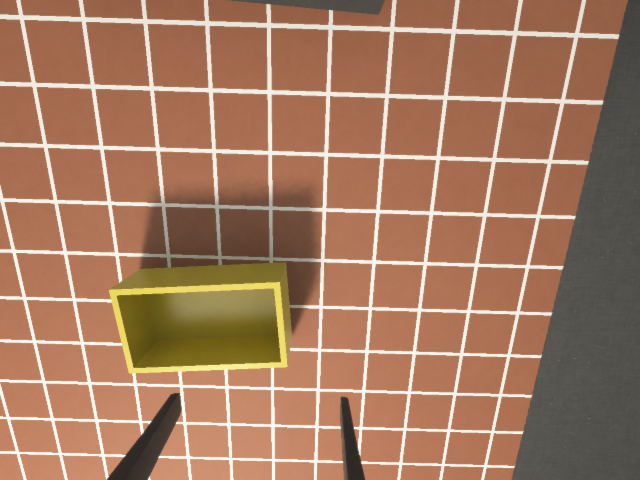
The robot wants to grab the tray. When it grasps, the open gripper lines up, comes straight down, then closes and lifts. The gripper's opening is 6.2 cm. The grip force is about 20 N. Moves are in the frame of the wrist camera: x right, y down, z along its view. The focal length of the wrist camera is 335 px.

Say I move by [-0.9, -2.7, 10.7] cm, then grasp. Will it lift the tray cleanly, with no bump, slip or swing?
Yes

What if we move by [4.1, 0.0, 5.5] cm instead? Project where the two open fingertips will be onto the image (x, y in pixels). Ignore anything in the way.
[296, 353] and [408, 355]

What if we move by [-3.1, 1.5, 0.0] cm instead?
[100, 440] and [259, 443]

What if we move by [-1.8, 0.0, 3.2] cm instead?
[170, 369] and [298, 372]

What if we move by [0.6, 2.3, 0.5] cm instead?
[201, 452] and [355, 455]

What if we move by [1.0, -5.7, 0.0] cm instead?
[205, 256] and [364, 259]

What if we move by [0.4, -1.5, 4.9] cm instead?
[226, 329] and [342, 332]

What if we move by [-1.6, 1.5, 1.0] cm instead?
[152, 426] and [300, 429]

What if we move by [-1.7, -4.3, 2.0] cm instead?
[161, 283] and [298, 286]
